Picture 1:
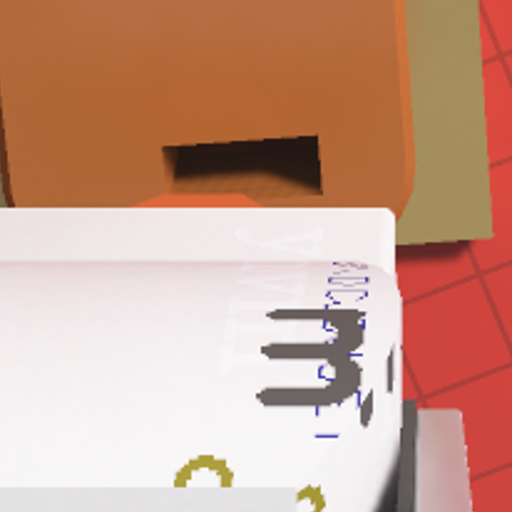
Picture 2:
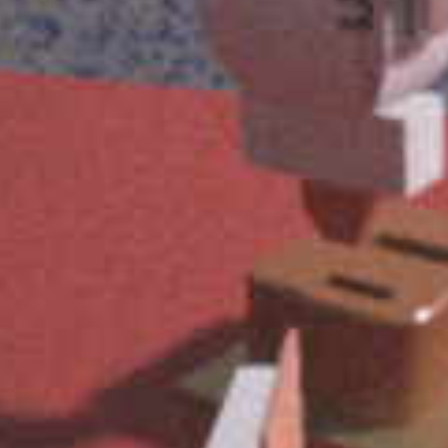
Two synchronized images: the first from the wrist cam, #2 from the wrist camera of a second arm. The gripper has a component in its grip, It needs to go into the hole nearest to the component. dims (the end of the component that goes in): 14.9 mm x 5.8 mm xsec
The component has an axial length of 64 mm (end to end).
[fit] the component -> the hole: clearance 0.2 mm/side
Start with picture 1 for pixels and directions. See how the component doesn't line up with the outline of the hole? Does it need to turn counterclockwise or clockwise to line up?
counterclockwise

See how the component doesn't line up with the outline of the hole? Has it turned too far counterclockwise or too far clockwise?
clockwise

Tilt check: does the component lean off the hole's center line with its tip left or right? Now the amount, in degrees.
right, 2°

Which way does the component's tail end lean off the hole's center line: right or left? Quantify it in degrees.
left, 2°

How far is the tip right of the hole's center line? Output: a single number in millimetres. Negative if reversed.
-3

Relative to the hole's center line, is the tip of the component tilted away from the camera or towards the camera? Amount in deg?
towards, 5°

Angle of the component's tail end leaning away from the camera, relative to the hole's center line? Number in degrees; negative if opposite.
+5

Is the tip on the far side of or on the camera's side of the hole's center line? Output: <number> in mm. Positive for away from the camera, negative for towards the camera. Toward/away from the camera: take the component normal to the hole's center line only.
+1
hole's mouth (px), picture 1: (242, 170)
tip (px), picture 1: (203, 208)
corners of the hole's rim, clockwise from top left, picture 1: (161, 146), (318, 135), (322, 194), (167, 206)
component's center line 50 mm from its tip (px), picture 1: (133, 497)
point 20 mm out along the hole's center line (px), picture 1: (232, 244)
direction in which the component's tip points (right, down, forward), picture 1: [0.00, -0.31, 0.95]
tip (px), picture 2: (343, 241)
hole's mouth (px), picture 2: (357, 287)
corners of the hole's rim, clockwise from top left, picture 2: (315, 282), (331, 272), (399, 291), (384, 301)
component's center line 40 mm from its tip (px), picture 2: (335, 41)
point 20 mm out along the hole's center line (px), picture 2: (362, 190)
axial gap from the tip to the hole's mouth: 9 mm
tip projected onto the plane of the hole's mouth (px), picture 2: (341, 283)
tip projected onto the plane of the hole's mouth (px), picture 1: (209, 176)

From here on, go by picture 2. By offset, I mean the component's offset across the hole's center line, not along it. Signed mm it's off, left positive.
3 mm
